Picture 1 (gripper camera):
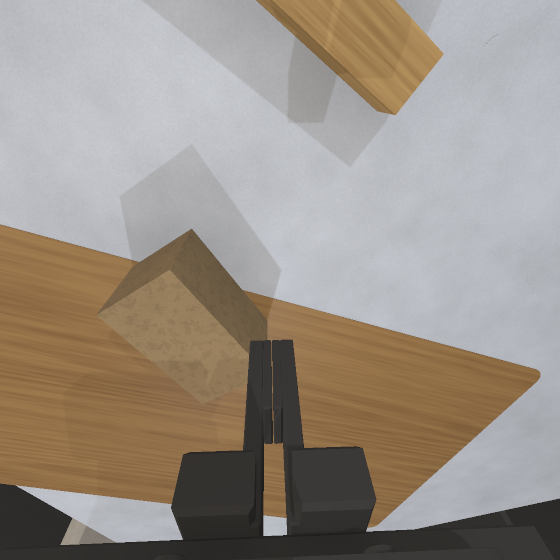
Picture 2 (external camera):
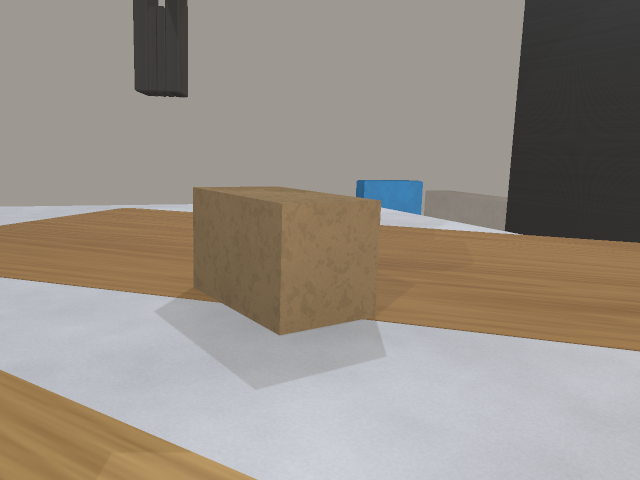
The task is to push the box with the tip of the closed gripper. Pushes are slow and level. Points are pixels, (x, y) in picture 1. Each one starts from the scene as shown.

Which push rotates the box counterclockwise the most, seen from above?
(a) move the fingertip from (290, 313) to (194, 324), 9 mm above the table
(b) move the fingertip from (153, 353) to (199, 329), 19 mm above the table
(b)
